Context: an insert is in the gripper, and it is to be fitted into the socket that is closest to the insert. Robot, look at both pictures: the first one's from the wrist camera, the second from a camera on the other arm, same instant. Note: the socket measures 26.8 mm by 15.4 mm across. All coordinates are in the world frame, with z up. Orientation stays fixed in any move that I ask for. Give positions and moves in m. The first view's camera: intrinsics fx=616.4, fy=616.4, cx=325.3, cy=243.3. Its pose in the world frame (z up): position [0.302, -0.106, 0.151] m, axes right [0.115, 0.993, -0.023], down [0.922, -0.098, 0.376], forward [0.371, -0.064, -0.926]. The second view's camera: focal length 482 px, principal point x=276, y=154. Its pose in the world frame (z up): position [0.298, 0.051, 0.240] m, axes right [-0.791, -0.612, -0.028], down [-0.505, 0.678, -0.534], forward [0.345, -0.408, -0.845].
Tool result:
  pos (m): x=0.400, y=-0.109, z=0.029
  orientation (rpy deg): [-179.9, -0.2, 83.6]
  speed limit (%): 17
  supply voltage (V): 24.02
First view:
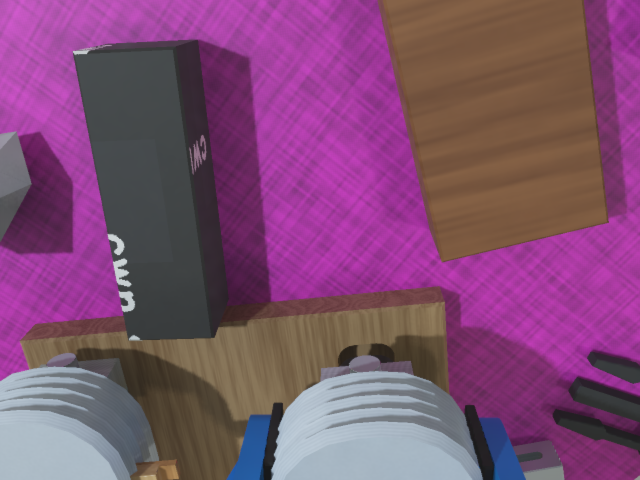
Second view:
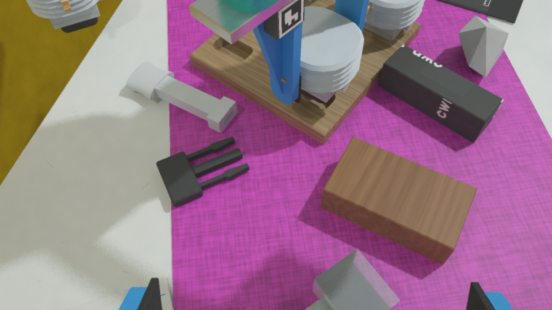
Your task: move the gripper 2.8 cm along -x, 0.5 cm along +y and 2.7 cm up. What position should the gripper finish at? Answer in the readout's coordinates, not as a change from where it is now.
x=0.372, y=-0.104, z=0.056
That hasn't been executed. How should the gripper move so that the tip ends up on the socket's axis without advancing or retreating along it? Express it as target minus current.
x=0.000, y=0.000, z=0.000
